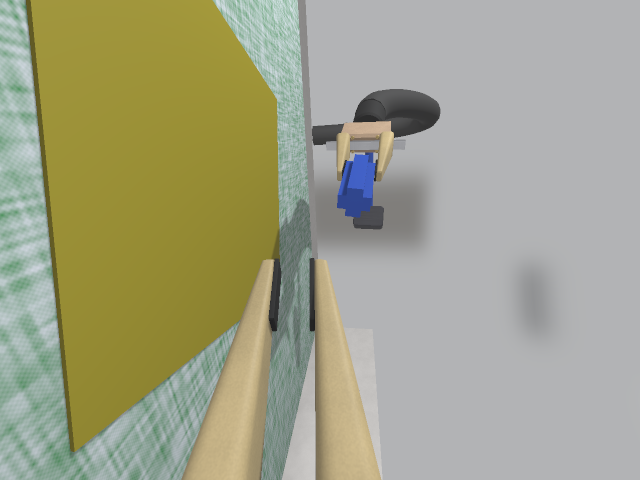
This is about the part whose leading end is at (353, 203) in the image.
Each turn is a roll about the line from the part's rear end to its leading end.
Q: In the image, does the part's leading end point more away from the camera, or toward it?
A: Toward
